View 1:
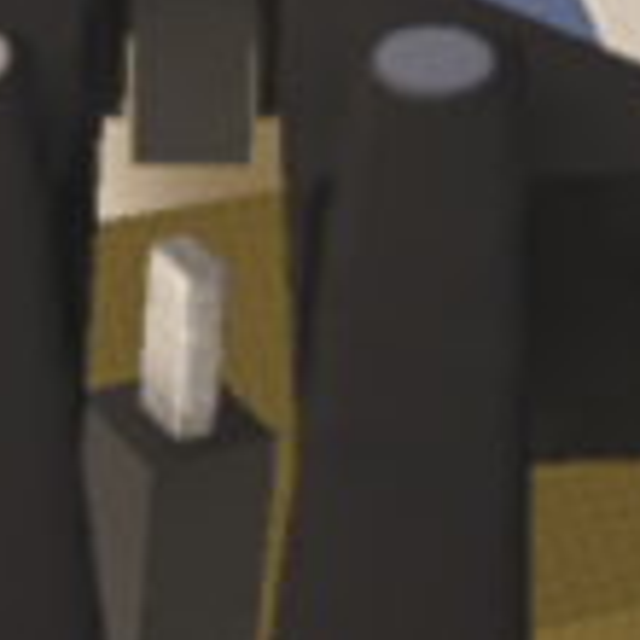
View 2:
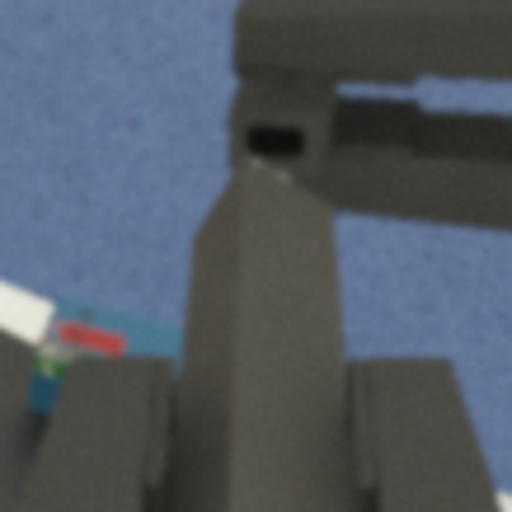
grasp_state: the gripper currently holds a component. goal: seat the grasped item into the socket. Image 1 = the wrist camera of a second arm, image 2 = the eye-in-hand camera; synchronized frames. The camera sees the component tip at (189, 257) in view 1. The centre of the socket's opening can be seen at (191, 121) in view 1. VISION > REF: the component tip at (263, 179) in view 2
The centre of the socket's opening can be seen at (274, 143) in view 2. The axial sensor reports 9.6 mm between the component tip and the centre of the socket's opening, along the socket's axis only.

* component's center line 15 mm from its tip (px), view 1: (173, 465)
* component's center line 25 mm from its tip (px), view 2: (262, 280)
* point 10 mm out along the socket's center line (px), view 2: (263, 182)
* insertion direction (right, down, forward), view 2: [0.12, -0.42, 0.90]
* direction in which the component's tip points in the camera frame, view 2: [0.01, -0.37, 0.93]
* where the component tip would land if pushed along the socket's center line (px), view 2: (274, 142)
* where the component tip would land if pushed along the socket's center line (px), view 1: (189, 121)

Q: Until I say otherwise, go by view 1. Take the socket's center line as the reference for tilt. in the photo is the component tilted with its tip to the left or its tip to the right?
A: right

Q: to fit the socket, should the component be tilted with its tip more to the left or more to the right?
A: left

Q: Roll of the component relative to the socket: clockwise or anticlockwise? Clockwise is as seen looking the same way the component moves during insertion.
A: clockwise

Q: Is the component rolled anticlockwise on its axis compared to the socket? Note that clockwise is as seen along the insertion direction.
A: no

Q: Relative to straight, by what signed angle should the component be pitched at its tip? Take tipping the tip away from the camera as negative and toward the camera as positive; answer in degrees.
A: +6°

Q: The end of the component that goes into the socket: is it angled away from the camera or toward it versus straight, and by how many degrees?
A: Away from the camera, 6°

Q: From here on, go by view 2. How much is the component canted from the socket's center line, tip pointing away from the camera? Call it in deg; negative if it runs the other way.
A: 5

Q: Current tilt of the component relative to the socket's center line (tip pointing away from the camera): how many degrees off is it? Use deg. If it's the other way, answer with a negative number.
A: 5
